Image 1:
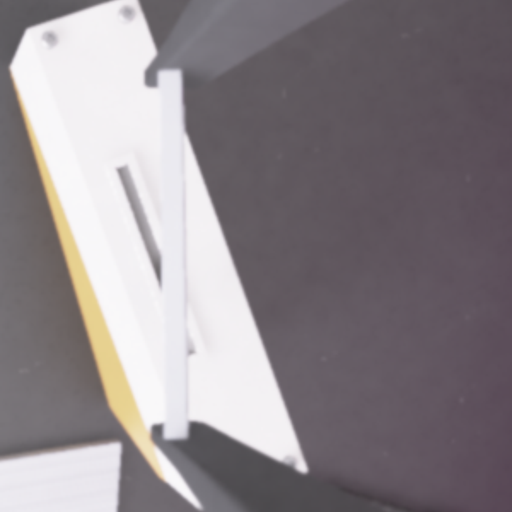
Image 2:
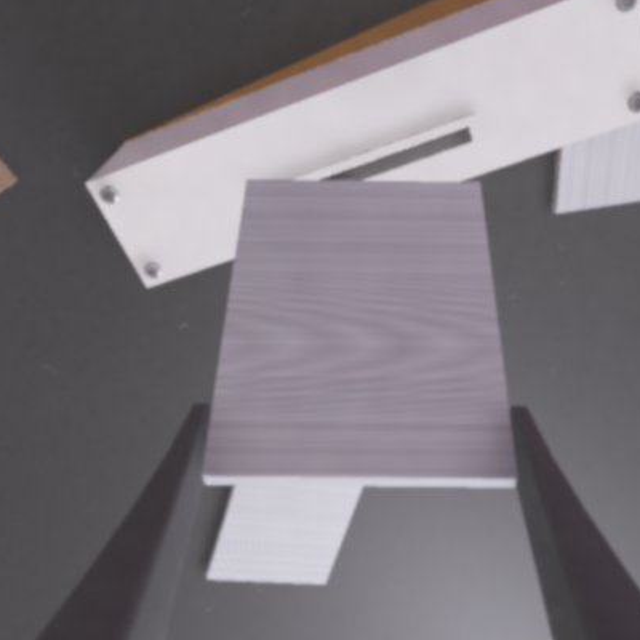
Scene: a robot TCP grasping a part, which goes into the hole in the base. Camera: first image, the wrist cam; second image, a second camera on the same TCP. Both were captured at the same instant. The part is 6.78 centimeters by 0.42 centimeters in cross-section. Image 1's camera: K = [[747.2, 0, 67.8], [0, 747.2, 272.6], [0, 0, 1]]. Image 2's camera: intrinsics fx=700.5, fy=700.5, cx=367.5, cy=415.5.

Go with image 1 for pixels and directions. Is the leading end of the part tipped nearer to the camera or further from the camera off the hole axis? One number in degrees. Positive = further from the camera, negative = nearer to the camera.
20

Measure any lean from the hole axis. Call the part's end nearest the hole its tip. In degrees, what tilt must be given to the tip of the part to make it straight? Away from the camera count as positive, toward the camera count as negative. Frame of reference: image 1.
-20°

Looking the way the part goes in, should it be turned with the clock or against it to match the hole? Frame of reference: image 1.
Against it

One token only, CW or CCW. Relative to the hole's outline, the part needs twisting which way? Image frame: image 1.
CCW

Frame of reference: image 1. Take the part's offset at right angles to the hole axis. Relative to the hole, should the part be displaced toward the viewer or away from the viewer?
Toward the viewer

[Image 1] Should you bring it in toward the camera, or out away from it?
In toward the camera
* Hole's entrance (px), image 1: (157, 261)
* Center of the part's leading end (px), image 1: (180, 258)
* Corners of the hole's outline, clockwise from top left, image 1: (115, 167), (128, 162), (198, 352), (185, 357)
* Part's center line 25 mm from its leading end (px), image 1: (179, 257)
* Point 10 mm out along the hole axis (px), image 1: (166, 260)
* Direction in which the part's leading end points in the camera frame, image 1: [0.16, -0.01, 0.99]
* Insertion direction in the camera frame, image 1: [-0.19, 0.00, 0.98]
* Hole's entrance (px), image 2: (365, 171)
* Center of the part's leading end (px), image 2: (363, 185)
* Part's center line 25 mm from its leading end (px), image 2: (362, 246)
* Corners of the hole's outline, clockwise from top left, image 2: (263, 199), (469, 126), (472, 141), (269, 213)
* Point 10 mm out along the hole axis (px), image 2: (365, 181)
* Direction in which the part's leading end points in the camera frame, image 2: [0.00, -0.84, 0.55]
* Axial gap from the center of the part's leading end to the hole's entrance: 18.6 mm
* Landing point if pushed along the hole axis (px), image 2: (363, 166)
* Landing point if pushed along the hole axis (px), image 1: (161, 259)

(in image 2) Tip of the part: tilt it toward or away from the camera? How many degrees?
Away, 20°
